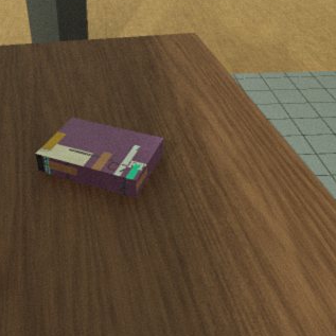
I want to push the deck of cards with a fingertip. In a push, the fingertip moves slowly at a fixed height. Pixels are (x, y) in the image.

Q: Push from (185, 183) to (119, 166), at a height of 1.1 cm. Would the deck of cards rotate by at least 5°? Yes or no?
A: Yes
